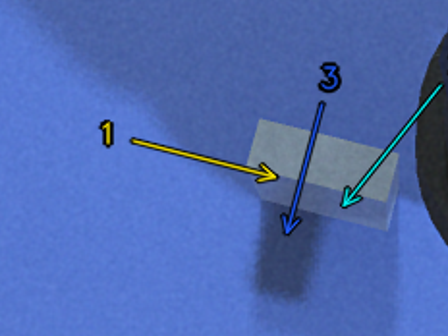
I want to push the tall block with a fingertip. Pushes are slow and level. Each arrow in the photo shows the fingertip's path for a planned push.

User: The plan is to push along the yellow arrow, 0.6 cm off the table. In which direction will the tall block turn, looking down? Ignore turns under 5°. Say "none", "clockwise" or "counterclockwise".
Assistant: none
